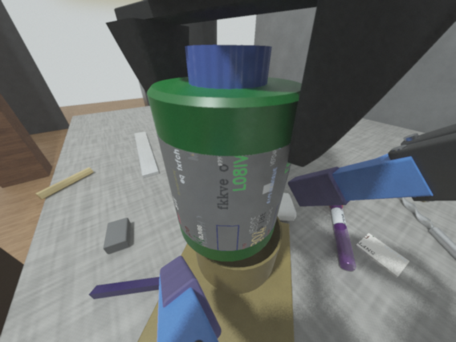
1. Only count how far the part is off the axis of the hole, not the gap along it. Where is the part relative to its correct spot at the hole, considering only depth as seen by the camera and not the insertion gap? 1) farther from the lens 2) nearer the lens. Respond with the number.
2

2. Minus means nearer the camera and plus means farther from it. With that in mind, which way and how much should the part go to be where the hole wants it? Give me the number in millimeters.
+5 mm

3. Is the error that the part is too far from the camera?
No

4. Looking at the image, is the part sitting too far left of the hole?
Yes

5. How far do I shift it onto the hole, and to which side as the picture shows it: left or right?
7 mm to the right
